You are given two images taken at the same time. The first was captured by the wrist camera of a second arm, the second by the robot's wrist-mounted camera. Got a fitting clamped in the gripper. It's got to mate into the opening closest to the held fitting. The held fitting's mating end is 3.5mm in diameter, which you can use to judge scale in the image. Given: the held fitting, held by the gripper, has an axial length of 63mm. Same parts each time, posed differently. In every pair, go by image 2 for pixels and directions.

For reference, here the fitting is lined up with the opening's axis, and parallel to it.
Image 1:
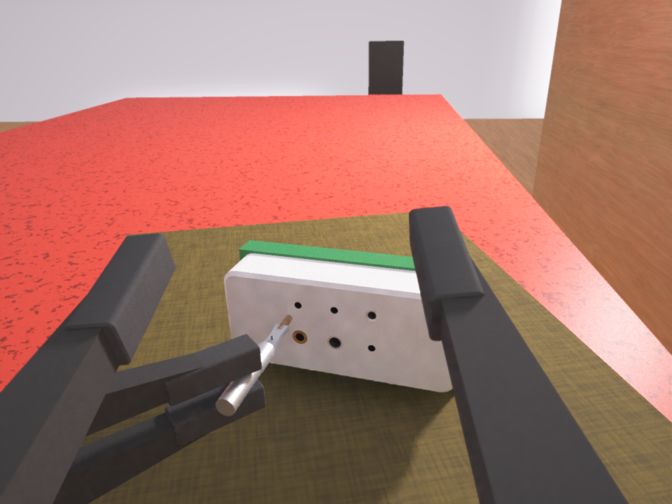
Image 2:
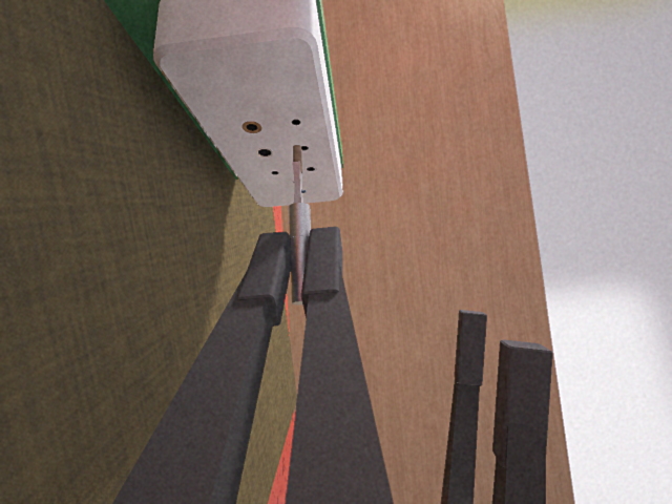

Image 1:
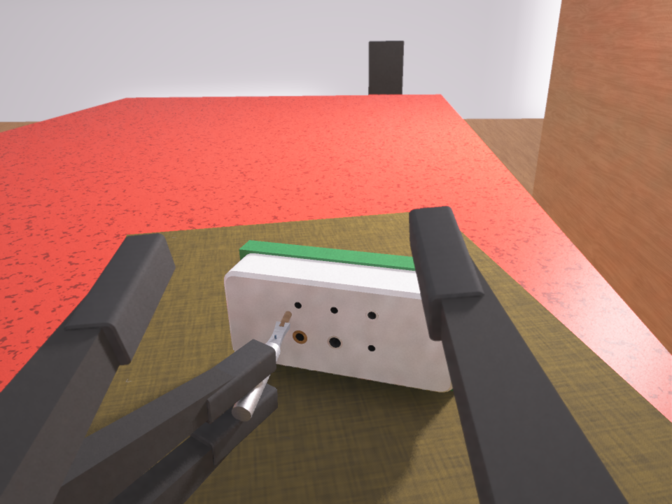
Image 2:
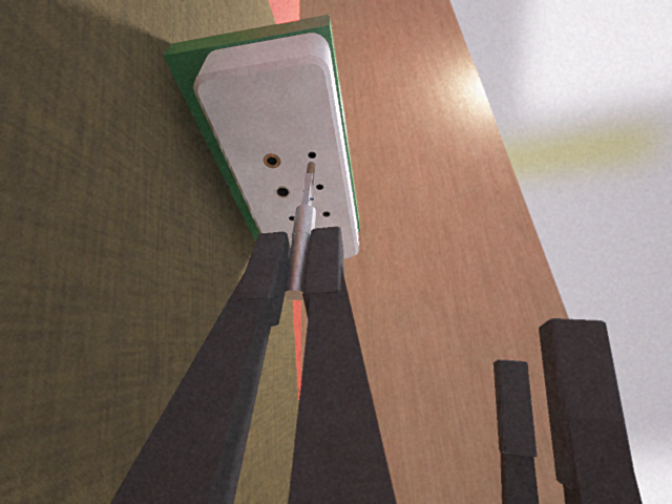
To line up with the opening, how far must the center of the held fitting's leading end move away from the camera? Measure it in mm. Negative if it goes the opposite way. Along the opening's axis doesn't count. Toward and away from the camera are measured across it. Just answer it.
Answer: +1
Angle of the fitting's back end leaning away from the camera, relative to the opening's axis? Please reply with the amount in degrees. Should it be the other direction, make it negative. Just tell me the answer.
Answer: +6
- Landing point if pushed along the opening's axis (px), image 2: (312, 152)

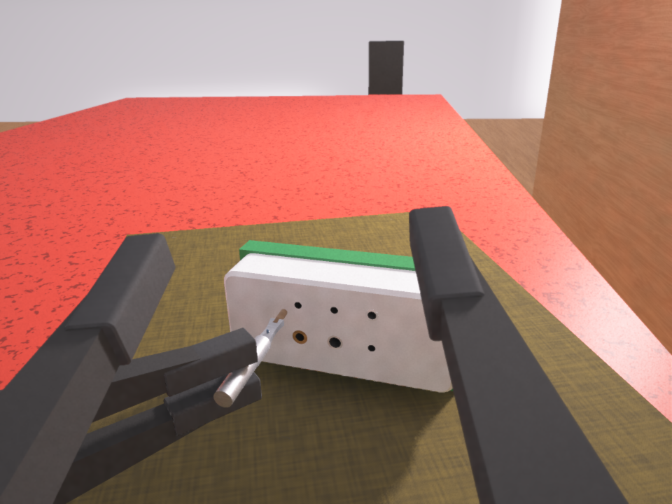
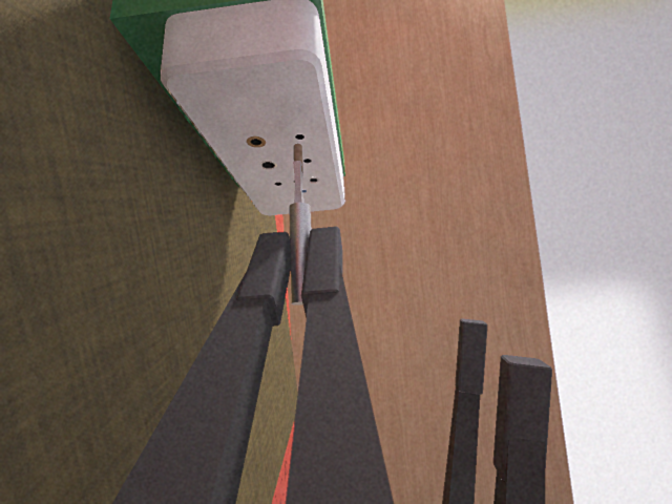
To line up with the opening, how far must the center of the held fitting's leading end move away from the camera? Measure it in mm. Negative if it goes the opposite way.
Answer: +4
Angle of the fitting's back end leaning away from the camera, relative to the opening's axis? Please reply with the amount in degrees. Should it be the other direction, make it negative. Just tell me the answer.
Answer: +1
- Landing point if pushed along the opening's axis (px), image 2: (297, 130)
